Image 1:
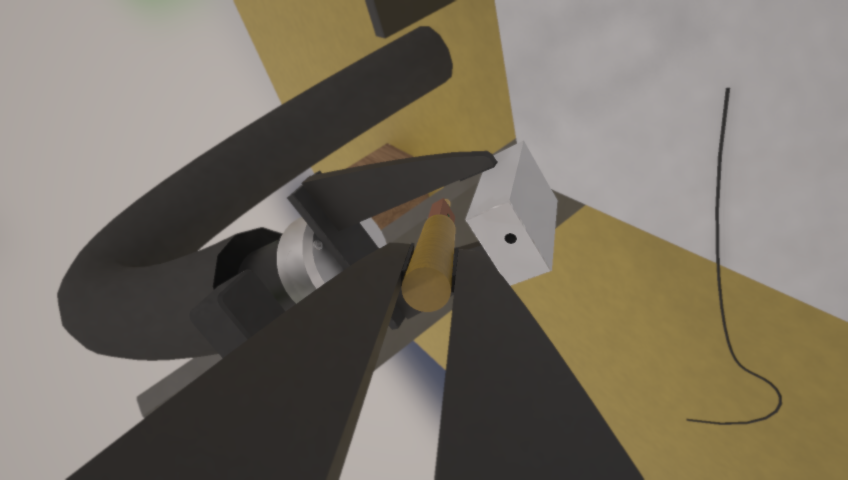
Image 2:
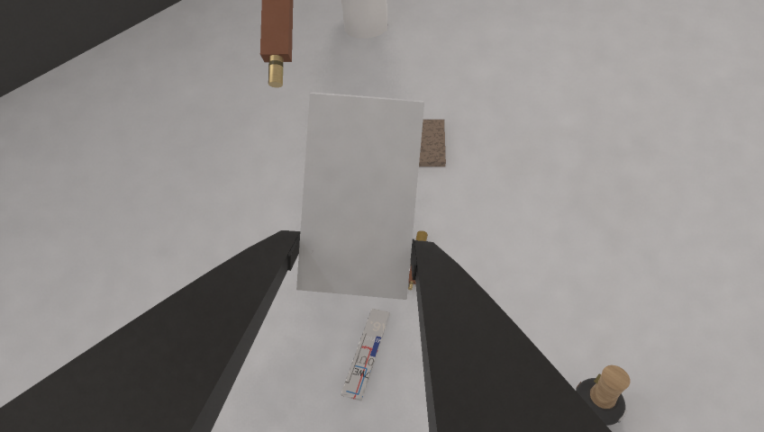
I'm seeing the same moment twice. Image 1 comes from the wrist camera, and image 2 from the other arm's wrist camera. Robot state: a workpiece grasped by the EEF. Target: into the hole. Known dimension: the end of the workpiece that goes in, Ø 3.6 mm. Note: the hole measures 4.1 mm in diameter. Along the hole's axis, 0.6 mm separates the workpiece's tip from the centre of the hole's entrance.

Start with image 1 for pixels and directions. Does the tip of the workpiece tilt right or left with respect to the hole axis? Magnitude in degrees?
left, 5 deg
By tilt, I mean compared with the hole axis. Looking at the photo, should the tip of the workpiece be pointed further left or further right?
It should be pointed further right.
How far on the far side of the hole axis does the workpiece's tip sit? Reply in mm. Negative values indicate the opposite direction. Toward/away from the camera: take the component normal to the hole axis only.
-5.3
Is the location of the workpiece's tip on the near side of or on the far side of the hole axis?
near side
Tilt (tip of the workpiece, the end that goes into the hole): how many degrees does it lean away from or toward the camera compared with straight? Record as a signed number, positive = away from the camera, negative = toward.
13°
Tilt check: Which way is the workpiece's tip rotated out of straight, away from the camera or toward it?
The tip is rotated 13° away from the camera.
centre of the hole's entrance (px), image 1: (510, 238)
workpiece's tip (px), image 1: (445, 203)
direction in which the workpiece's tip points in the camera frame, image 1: [0.11, -0.36, 0.93]
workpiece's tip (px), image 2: (275, 84)
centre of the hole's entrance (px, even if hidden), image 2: (361, 101)
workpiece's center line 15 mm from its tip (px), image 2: (277, 29)
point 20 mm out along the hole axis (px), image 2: (366, 27)
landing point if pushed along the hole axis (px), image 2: (275, 87)
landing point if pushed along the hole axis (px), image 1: (445, 203)
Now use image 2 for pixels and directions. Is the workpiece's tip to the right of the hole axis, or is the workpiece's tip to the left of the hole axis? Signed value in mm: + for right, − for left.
-22.6
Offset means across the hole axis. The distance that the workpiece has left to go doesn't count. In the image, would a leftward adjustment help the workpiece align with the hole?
No
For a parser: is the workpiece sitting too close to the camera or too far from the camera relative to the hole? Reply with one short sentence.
It is too close to the camera.
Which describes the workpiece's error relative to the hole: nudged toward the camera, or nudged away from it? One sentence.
It's nudged toward the camera.
